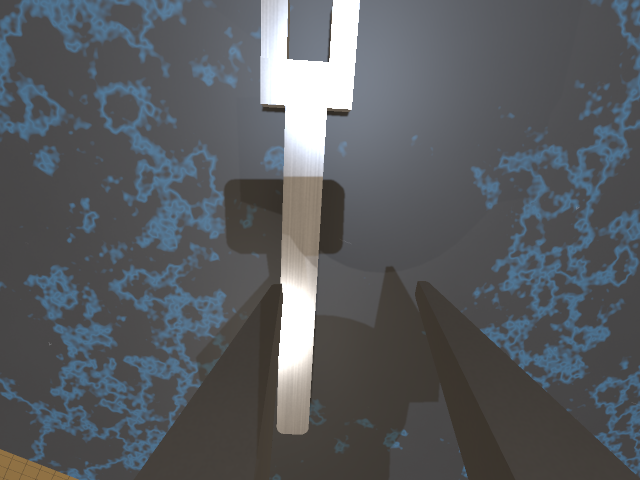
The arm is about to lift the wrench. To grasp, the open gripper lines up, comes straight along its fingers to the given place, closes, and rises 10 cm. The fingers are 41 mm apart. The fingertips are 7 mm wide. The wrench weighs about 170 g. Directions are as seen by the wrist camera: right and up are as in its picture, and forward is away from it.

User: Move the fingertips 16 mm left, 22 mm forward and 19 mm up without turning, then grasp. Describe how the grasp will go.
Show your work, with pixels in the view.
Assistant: Open fingertips: [245, 230] and [355, 228]
Their height above the table: 6 mm
Way in: clear.
The fingers overlap it by 4 mm from their tips.
Width at the pads: 13 mm
Once gripped, the pads press on it head-on.
Weight: about 170 g
Center of mass: [301, 230]
The pads can hold that.
Answer: It's held firmly, and lifts cleanly.

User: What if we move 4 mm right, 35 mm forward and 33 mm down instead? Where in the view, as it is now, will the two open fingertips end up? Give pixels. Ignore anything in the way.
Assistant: [300, 358] and [400, 356]

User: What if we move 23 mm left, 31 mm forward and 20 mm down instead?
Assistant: [233, 327] and [335, 325]

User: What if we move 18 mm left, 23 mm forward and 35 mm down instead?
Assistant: [241, 374] and [350, 372]
